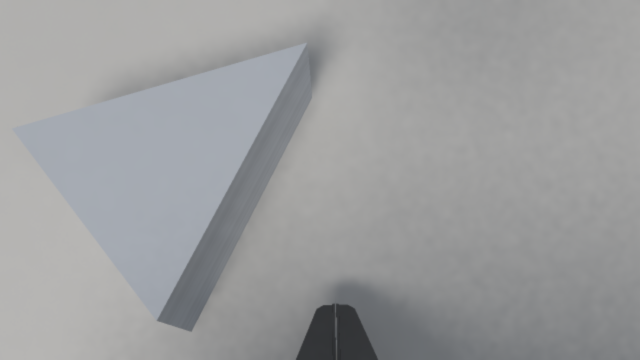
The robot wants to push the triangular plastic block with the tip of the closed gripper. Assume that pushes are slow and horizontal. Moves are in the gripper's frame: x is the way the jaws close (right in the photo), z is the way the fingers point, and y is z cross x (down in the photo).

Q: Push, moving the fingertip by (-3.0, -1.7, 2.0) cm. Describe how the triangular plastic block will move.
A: It slides along with almost no turn.

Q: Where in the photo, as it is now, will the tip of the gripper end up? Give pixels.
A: (209, 198)

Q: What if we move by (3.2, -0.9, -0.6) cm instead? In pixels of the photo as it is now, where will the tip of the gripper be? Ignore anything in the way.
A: (495, 297)
